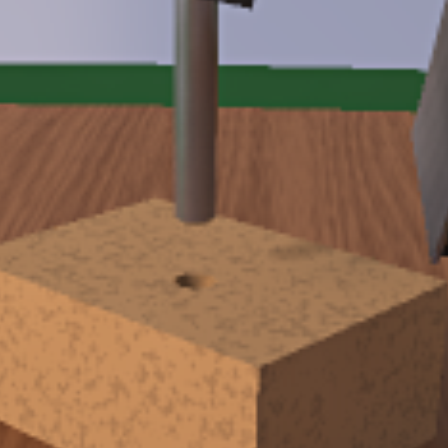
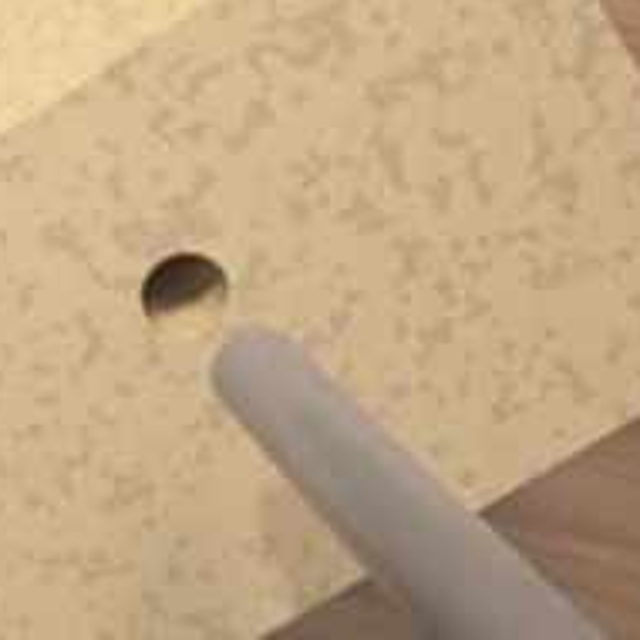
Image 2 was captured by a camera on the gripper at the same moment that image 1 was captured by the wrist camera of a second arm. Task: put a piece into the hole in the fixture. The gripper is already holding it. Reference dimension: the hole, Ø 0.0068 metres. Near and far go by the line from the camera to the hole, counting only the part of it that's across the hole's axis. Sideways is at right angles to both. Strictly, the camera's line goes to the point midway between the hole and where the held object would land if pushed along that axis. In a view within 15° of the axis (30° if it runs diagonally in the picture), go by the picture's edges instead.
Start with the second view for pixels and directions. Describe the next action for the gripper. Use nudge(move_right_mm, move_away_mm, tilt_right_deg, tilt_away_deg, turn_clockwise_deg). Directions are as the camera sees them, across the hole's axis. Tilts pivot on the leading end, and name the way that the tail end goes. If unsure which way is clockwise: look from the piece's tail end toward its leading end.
nudge(0.0, 0.0, 0, 0, 0)
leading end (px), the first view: (195, 219)
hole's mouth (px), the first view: (194, 280)
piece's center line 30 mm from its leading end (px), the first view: (195, 27)
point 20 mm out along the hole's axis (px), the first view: (195, 157)
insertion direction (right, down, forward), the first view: [0.02, 0.95, 0.32]
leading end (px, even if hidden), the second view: (253, 367)
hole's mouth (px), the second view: (185, 294)
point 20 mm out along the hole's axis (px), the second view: (336, 455)
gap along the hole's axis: 10.1 mm
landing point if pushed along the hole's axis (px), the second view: (185, 294)
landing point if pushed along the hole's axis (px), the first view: (195, 280)
